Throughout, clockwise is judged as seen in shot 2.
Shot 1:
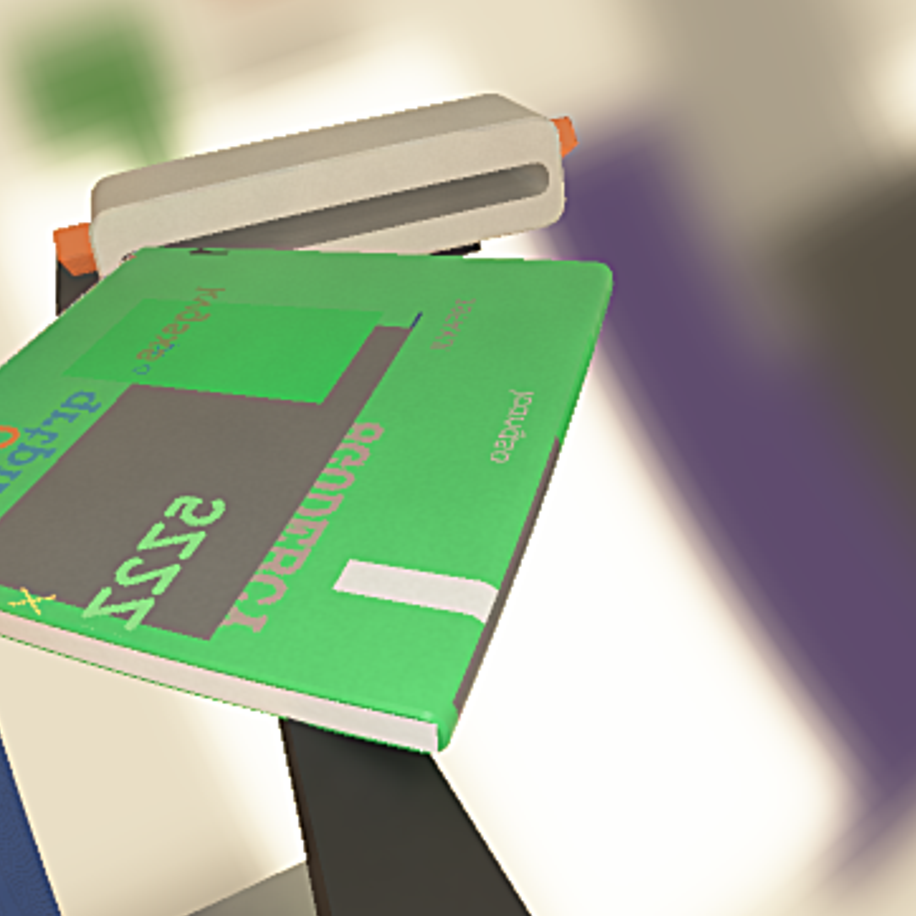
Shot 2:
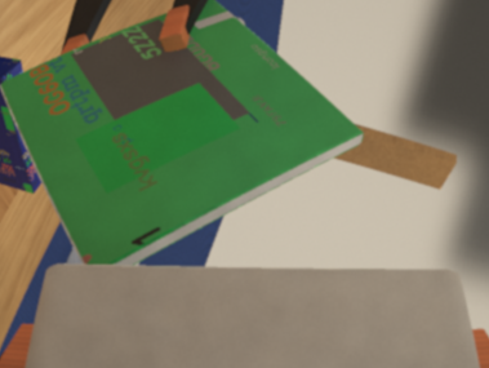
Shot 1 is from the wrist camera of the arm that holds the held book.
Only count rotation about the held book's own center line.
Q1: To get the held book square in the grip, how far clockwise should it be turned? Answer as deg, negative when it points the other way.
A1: -18
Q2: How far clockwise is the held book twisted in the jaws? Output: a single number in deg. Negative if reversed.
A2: 18
